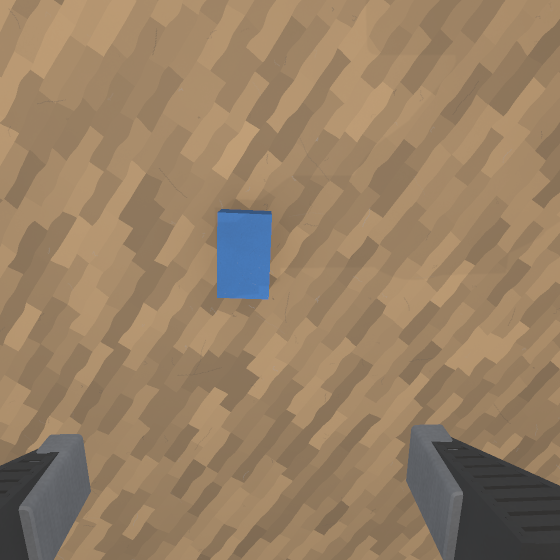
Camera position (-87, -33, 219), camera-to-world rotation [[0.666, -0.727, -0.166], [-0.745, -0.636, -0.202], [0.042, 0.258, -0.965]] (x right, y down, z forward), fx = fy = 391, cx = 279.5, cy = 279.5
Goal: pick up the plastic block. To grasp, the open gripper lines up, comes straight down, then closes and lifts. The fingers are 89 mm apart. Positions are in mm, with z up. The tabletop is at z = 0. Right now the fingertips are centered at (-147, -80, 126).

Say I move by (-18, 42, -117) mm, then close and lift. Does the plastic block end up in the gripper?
No.

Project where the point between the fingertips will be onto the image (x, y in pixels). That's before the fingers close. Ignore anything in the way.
(178, 289)
